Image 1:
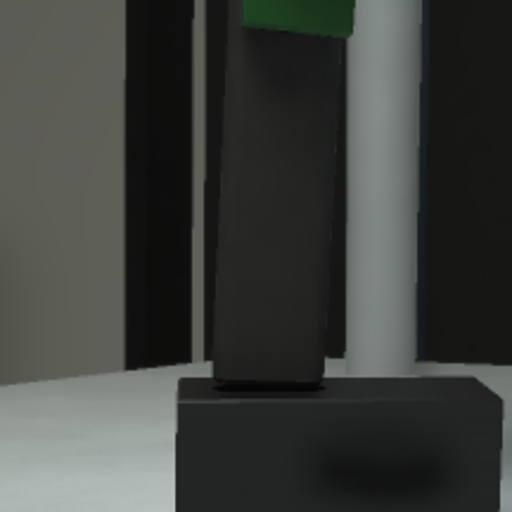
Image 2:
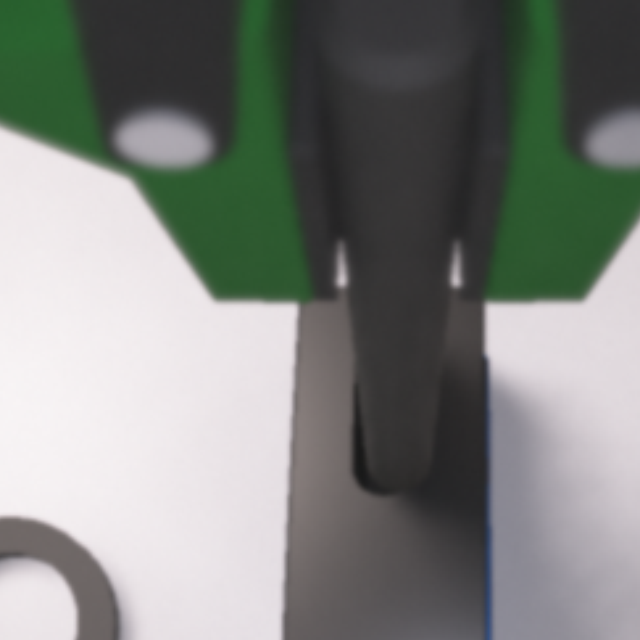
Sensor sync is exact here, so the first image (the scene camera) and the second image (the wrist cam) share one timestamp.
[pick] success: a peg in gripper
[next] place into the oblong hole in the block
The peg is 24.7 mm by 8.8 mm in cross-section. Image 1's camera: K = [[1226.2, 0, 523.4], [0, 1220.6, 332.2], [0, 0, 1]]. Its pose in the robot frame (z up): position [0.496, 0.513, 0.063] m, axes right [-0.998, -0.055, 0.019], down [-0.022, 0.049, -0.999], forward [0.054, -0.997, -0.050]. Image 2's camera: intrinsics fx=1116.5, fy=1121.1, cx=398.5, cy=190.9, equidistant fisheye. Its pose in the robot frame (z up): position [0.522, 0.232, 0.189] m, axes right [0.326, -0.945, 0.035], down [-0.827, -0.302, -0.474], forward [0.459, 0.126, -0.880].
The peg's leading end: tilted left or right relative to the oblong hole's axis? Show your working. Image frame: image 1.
Leading end at [268, 383]
50 mm back along its center line: [279, 160]
If it were straight, that would be at [271, 159]
The difference has a component of 8.1 px right
At about 4.64 px/mm, that's 8.1 / 4.64 = 1.7 mm
Its tail end leans asin(1.7 / 50) = 2° that way, so its leading end points left
Answer: Left

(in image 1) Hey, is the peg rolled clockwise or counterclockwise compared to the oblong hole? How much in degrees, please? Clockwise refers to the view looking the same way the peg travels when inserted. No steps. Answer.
1 degree counterclockwise

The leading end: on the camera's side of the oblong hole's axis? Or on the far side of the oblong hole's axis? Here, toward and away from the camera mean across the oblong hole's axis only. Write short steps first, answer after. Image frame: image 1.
Image 1: leading end at [268, 383], oblong hole at [269, 388]
Image 2: leading end at [399, 407], oblong hole at [384, 411]
Let g be the gap along the axis, d the offset away from image 1's camera, and s the offset to the right in image 1
s ≈ -0.4 mm
In image 1 it looks 1.0 mm out along the axis: 0.98 g + 0.18 d = 1.0
In image 2 it looks 2.1 mm across the axis (right is positive): 0.96 d - 0.26 s = 2.1
Solving: g = 0.6 mm, d = 2.1 mm
Answer: Far side

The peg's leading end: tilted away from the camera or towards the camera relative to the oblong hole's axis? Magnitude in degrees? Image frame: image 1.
3 degrees towards
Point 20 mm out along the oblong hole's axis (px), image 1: [271, 299]
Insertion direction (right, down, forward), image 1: [-0.04, 0.99, 0.13]
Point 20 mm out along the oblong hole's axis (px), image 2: [375, 364]
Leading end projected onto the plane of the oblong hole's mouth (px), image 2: [399, 409]
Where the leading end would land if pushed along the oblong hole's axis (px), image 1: [268, 386]
